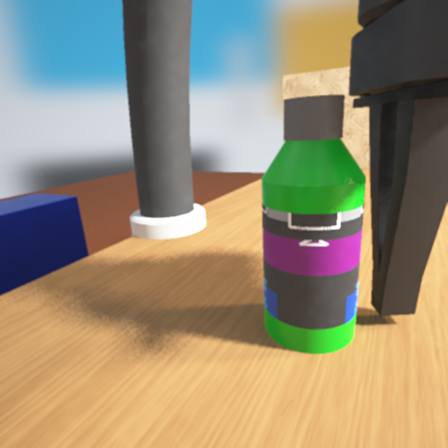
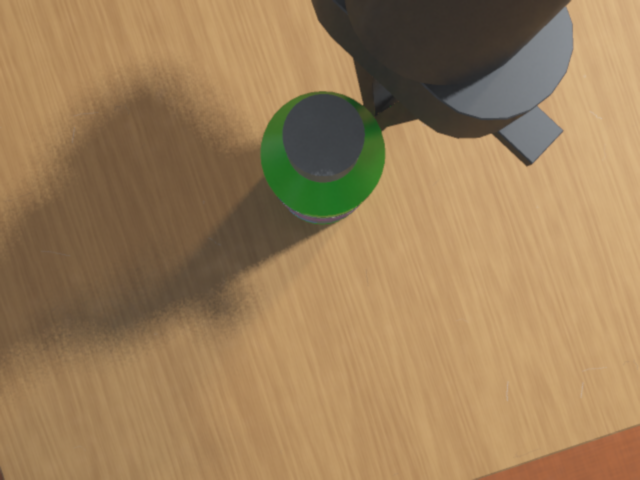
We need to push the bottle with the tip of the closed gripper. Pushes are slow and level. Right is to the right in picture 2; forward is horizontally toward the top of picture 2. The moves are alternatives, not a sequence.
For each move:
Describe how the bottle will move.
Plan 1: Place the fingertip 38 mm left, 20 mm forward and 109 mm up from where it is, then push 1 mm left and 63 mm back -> It starts to tip over.
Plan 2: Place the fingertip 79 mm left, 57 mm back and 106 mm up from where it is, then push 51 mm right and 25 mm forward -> It starts to tip over.
